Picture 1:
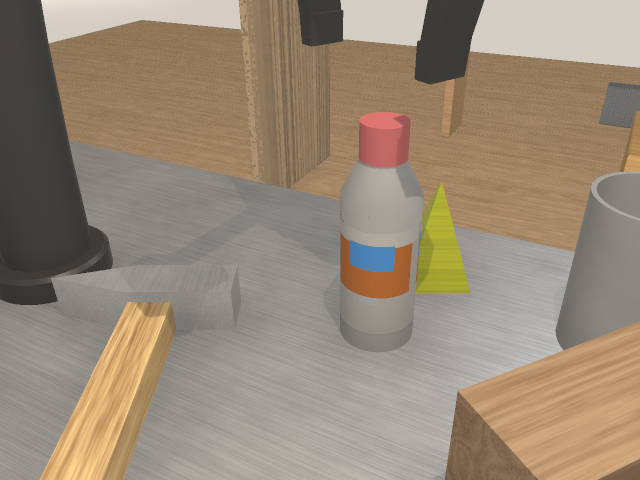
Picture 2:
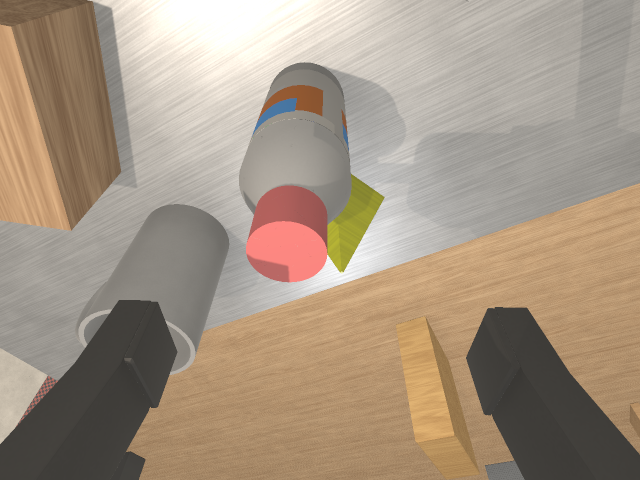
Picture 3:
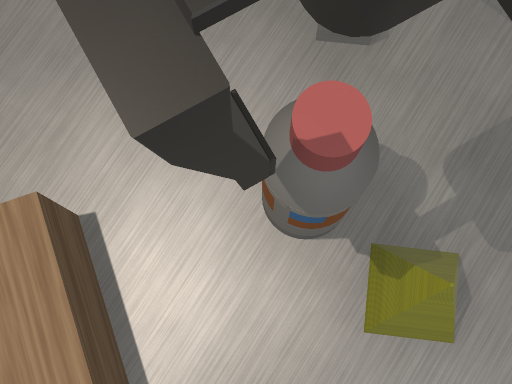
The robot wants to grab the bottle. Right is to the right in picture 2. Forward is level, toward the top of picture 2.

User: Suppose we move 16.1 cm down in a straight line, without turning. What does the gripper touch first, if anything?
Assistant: The bottle
